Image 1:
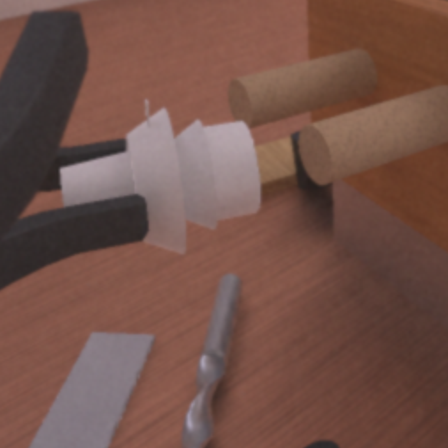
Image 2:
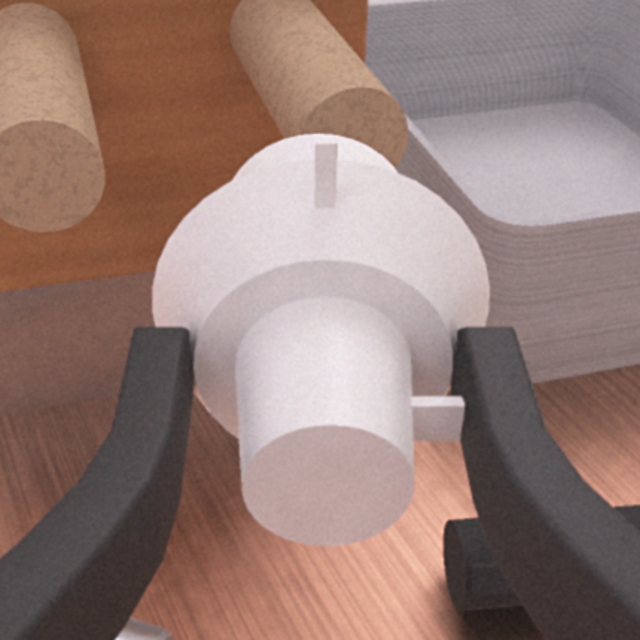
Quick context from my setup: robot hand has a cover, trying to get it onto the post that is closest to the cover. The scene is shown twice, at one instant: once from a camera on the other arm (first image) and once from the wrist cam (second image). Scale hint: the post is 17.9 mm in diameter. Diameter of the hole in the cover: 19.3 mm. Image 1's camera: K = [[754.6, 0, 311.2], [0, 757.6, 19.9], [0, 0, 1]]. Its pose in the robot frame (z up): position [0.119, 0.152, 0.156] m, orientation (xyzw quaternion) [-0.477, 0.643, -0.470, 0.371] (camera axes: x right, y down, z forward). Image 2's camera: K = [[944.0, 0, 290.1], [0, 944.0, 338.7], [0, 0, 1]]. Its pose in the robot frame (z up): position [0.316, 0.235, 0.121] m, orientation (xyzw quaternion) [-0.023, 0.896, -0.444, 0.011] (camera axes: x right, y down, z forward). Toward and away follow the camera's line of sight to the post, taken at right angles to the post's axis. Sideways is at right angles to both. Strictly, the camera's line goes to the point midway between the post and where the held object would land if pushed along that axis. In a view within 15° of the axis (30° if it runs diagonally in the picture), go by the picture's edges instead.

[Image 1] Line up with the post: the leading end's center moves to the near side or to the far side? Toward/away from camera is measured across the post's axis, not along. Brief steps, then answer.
Image 1: leading end at [248, 166], post at [314, 154]
Image 2: leading end at [316, 220], post at [353, 142]
Let g be the gap along the axis, d the offset away from image 1's camera, and s the offset downward in image 1
s ≈ -2.6 mm
In image 1 it looks 19.5 mm out along the axis: 0.88 g + 0.48 d = 19.5
In image 2 it looks -10.5 mm across the axis (right is positive): -1.0 d - 0.06 s = -10.5
Solving: g = 16.3 mm, d = 10.7 mm
So: near side
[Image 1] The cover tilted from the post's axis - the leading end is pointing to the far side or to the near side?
near side
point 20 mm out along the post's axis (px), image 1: [254, 174]
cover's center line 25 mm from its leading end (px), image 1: [163, 181]
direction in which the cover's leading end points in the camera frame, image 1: [0.95, -0.12, 0.30]
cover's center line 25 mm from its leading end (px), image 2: [321, 325]
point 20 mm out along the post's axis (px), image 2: [396, 204]
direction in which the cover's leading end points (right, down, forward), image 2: [0.00, -0.60, 0.80]
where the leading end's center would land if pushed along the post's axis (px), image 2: [287, 168]
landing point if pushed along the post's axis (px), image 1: [296, 151]
